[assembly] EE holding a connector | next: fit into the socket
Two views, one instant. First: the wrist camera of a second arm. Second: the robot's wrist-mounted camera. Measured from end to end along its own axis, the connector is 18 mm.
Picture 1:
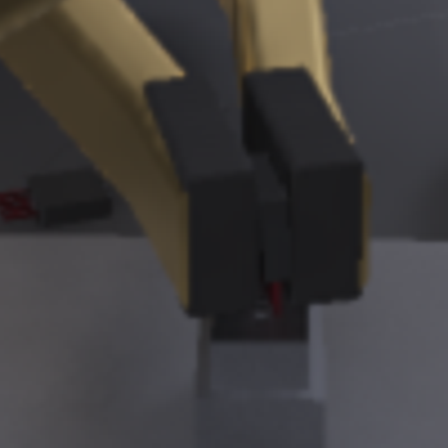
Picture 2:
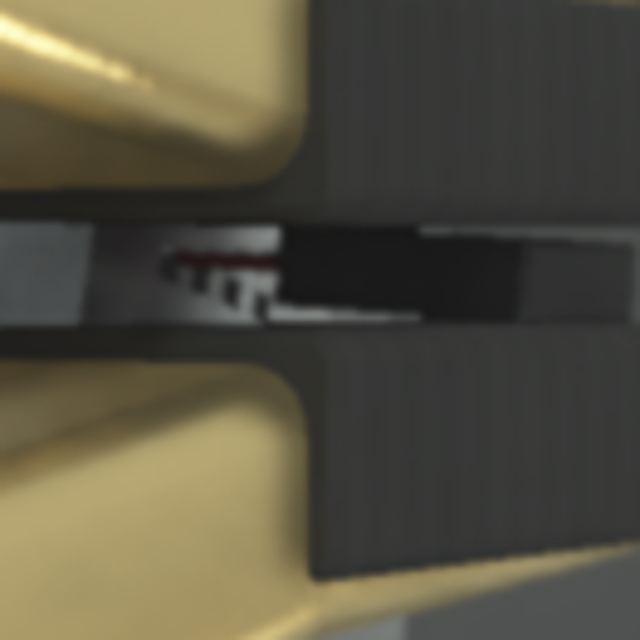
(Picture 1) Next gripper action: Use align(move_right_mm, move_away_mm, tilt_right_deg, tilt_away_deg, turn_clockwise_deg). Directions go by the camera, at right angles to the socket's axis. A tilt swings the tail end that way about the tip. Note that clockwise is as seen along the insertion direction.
align(-1.2, -0.3, 3, 4, 14)

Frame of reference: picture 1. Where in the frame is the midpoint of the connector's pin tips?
[270, 297]

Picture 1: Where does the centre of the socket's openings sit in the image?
[261, 301]

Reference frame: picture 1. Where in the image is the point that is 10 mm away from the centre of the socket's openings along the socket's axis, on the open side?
[261, 230]

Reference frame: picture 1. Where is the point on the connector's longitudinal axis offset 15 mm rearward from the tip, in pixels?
[265, 194]

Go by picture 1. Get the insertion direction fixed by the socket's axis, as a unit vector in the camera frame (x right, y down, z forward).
[0.00, 0.97, 0.25]

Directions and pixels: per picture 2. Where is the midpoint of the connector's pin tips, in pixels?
[223, 258]

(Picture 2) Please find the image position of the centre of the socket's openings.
[216, 285]

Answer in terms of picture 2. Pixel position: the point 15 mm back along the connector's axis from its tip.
[526, 279]

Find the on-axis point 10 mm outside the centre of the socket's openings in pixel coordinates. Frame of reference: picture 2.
[409, 285]

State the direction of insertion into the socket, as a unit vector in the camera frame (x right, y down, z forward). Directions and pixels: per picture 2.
[-0.87, 0.00, 0.50]

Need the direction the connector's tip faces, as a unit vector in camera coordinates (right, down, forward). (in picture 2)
[-0.89, -0.06, 0.45]

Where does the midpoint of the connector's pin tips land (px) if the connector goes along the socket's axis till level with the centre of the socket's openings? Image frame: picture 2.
[216, 258]

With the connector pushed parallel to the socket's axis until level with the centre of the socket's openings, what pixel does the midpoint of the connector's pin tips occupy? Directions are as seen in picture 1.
[270, 300]
